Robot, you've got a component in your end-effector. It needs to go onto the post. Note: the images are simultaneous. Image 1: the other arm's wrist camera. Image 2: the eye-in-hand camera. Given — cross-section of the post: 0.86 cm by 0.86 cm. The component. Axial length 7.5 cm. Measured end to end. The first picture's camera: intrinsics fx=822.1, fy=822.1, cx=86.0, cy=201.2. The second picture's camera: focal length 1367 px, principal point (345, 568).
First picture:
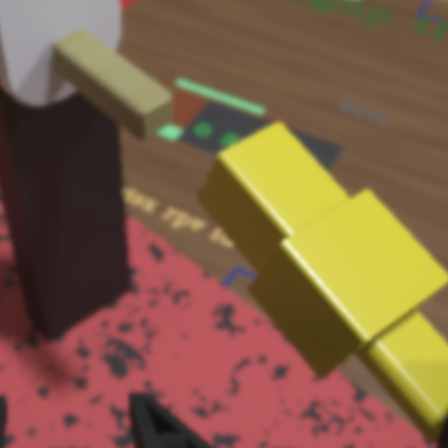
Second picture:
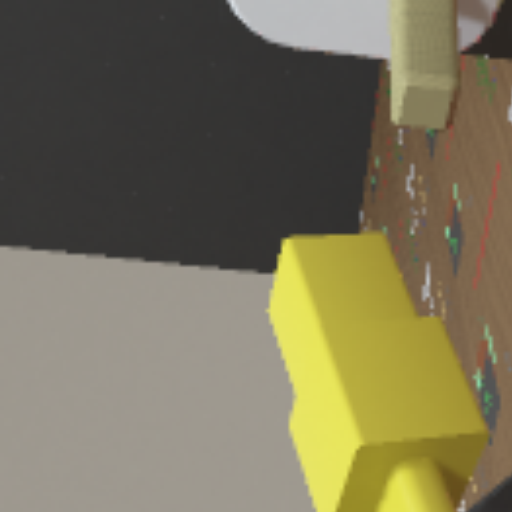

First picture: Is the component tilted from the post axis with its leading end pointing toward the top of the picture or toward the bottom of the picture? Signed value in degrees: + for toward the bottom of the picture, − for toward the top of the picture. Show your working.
Leading end at (236, 160)
30 mm back along its center line: (367, 311)
If it were straight, that would be at (388, 276)
The difference has a component of 41.1 px toward the bottom of the picture
At about 7.2 px/mm, that's 41.1 / 7.2 = 5.7 mm
Its back end leans asin(5.7 / 30) = 11° that way, so its leading end points toward the top of the picture
=> -11

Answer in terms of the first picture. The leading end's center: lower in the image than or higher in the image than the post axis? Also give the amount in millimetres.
2.6 mm higher

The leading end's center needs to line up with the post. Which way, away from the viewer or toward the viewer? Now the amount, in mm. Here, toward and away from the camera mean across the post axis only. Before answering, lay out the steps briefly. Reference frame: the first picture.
The first picture: leading end at (236, 160), post at (157, 119)
The second picture: leading end at (325, 272), post at (425, 107)
Let g be the gap along the axis, d the offset away from the first picture's camera, and s the offset downward in the first picture
s ≈ -2.6 mm
In the first picture it looks 13.8 mm out along the axis: 0.8 g + 0.6 d + 0.01 s = 13.8
In the second picture it looks -12.8 mm across the axis (right is positive): 0.91 d + 0.42 s = -12.8
Solving: g = 26.9 mm, d = -12.9 mm
=> 12.9 mm away

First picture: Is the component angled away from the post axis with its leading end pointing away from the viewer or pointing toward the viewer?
Toward
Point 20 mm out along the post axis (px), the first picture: (229, 175)
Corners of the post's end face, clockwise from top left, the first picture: (144, 114), (170, 99), (170, 124), (145, 139)
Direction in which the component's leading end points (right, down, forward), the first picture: [-0.56, -0.74, 0.36]
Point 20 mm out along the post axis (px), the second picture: (427, 211)
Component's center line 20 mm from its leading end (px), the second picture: (371, 396)
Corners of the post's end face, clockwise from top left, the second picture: (405, 85), (453, 90), (444, 129), (398, 124)
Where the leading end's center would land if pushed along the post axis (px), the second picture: (330, 131)
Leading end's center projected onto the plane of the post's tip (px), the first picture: (131, 81)

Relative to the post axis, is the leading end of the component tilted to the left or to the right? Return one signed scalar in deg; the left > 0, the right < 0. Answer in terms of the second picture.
17
